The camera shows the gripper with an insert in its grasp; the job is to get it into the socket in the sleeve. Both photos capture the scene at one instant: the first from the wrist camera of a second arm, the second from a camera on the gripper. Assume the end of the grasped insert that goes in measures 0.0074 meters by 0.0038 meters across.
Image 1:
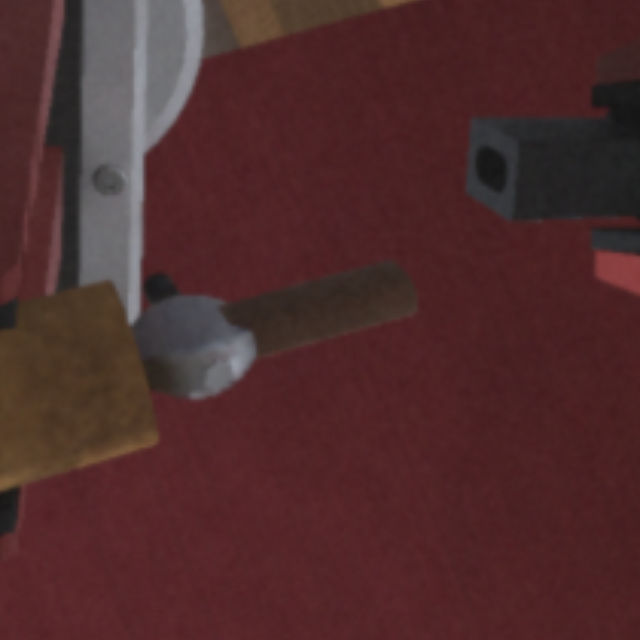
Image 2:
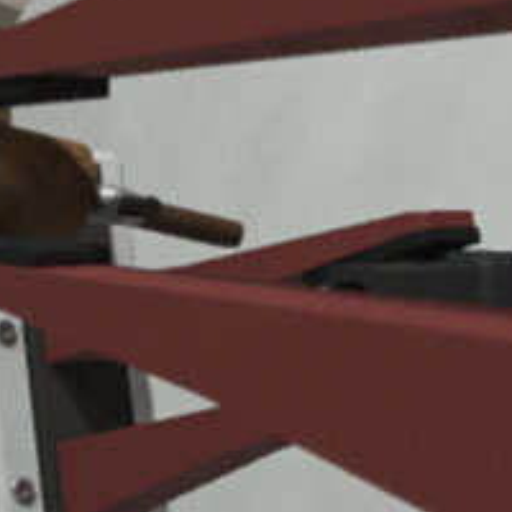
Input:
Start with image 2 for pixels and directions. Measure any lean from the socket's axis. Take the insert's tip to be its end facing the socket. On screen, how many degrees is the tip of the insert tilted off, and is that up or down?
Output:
13°, down
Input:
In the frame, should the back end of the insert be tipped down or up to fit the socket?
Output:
down
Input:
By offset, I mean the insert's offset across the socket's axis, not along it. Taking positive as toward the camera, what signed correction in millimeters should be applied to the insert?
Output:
+9.3 mm
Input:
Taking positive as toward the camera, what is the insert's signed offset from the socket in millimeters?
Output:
-9.3 mm
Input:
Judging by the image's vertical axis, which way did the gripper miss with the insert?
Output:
Up
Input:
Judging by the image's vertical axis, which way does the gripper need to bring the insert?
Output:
Down
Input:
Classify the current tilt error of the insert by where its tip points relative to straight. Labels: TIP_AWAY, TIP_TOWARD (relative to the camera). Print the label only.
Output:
TIP_AWAY
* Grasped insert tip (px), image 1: (404, 285)
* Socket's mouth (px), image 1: (491, 168)
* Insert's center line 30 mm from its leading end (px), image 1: (59, 381)
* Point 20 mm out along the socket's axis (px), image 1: (291, 172)
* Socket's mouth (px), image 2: (350, 297)
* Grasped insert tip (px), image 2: (230, 234)
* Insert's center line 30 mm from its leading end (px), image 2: (25, 186)
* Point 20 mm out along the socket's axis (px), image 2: (213, 303)
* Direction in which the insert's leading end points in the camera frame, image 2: [0.91, 0.21, 0.35]
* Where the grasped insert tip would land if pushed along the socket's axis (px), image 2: (309, 232)
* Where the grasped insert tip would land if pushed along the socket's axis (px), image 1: (525, 278)
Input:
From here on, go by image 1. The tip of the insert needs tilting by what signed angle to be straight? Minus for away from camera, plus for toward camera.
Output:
-5°
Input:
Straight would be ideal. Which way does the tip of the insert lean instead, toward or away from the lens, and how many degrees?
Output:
Toward the lens, 5°
